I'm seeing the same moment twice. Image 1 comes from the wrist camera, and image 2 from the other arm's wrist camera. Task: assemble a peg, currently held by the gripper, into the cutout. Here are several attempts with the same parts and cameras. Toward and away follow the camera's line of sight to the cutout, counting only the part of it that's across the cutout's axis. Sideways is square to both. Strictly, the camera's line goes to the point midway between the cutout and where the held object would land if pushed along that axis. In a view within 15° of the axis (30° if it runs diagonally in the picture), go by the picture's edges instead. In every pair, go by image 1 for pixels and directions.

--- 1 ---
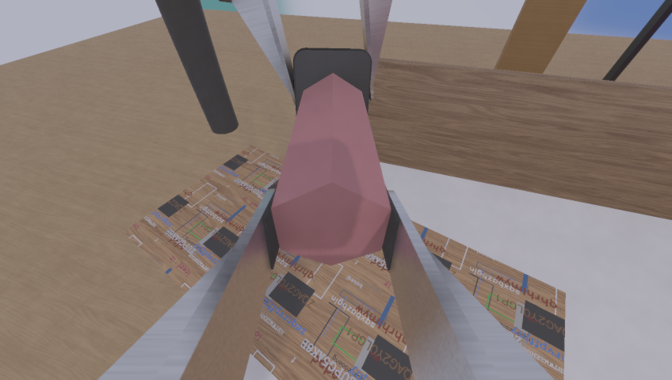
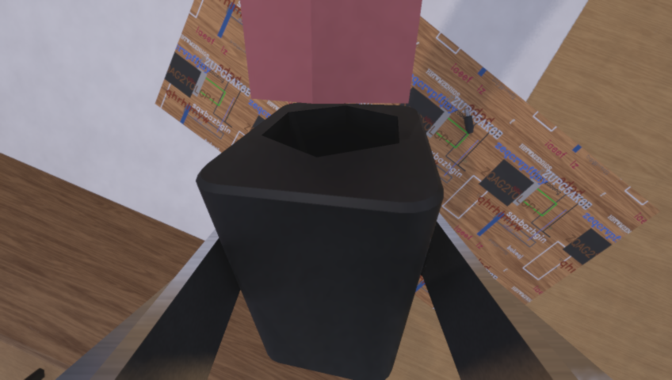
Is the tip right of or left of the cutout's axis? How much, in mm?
left, 0.5 mm
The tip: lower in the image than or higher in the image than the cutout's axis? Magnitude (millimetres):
higher, 2.6 mm
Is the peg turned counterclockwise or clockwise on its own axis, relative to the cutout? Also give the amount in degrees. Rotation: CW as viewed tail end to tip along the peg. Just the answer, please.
0°
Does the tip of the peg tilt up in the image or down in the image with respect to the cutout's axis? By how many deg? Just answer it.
up, 11°

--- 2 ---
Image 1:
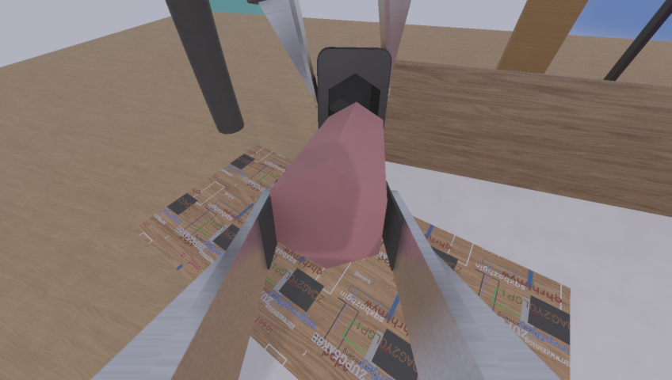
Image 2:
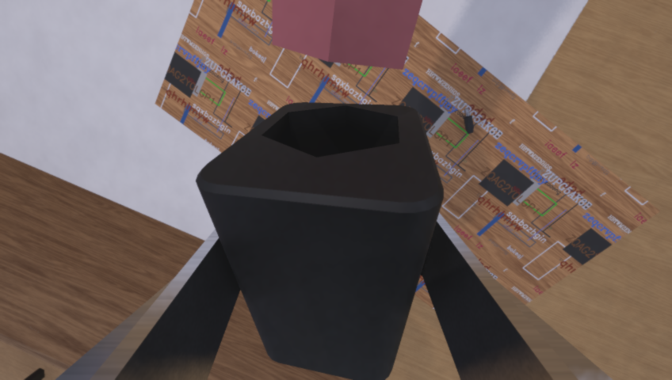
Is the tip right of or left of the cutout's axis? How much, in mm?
0.0 mm
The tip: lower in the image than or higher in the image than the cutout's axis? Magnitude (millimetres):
lower, 14.6 mm
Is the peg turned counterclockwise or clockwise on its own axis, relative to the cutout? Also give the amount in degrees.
0°
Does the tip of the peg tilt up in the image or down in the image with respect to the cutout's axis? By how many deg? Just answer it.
0°

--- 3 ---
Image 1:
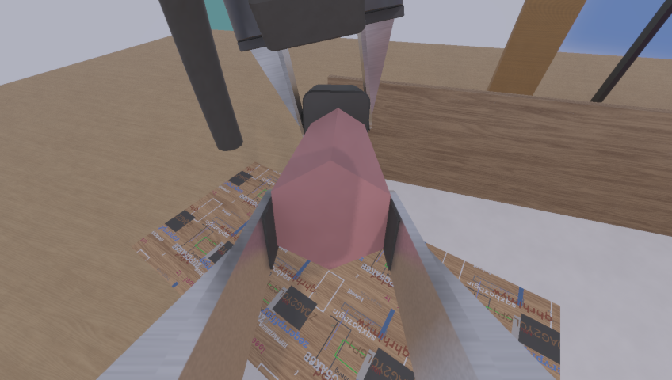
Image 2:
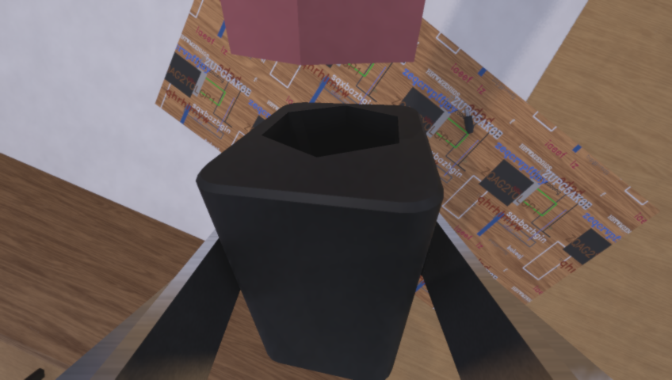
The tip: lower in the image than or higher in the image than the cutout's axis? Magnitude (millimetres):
higher, 5.6 mm
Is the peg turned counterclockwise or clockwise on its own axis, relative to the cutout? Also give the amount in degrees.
0°
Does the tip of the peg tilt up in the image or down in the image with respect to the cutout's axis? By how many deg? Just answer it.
0°

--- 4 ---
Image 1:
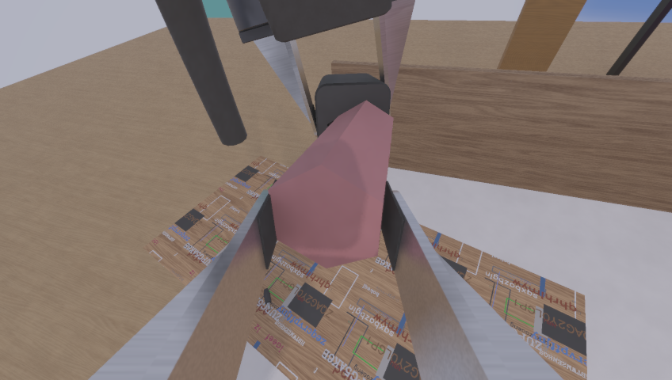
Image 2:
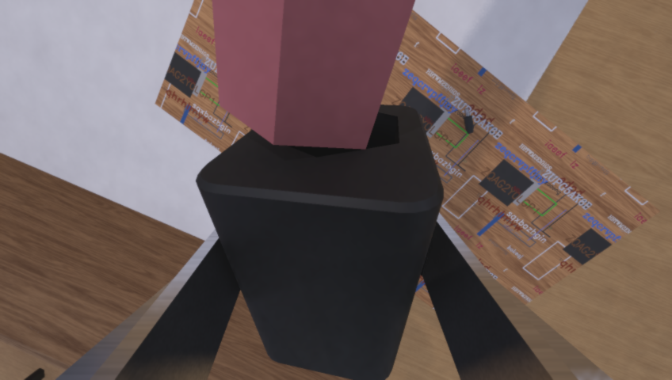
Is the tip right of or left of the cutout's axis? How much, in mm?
right, 7.8 mm
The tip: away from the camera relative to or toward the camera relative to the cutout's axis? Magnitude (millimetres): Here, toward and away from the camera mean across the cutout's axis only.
toward, 2.6 mm
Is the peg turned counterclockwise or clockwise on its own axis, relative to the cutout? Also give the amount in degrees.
clockwise, 1°

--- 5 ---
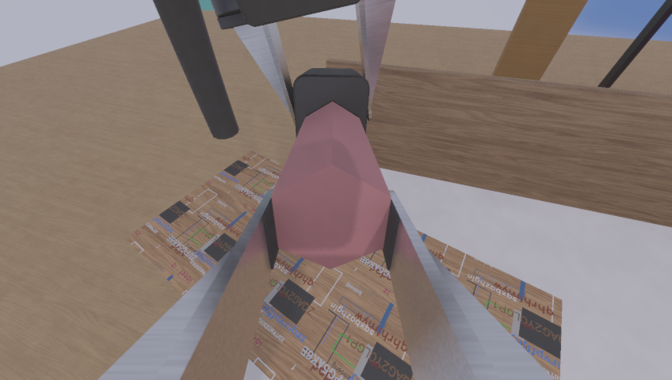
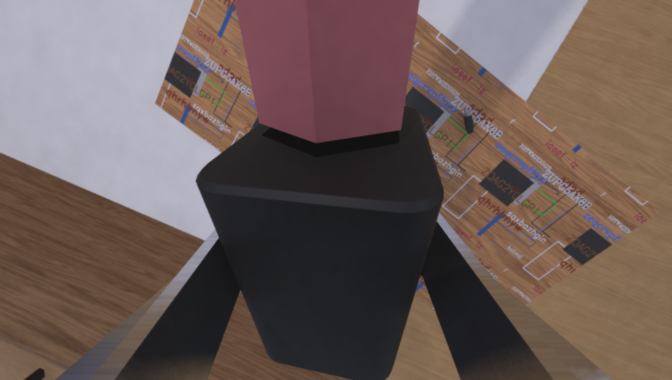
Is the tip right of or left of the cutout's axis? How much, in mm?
0.0 mm
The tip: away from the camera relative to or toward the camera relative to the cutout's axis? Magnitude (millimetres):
0.0 mm
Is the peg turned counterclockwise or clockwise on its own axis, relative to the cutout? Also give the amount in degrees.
0°
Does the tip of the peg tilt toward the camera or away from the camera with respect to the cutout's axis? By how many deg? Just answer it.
0°

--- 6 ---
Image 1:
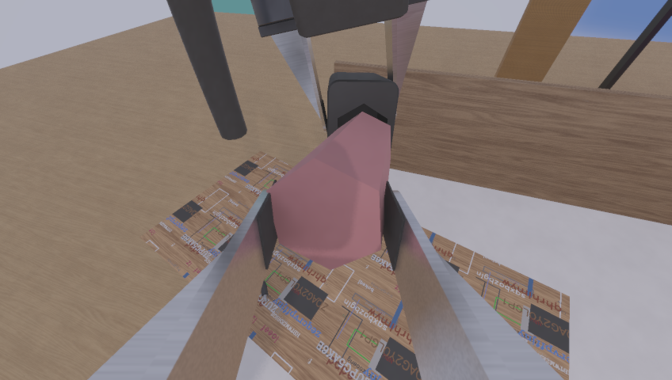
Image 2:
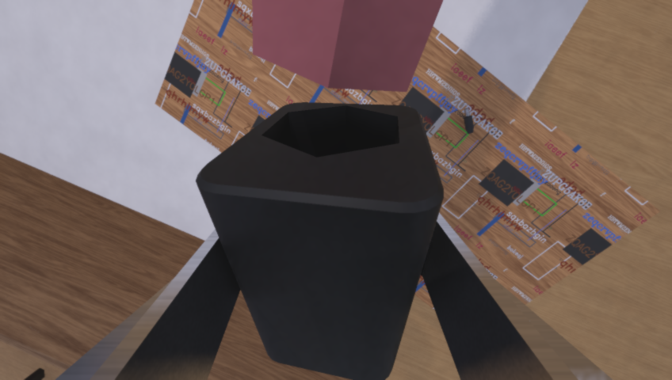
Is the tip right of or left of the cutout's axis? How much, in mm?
left, 0.8 mm
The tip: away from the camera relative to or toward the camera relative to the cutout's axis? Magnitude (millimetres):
away, 2.1 mm
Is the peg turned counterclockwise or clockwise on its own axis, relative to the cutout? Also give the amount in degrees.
counterclockwise, 8°
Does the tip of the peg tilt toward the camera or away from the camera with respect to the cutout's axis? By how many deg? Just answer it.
away, 9°
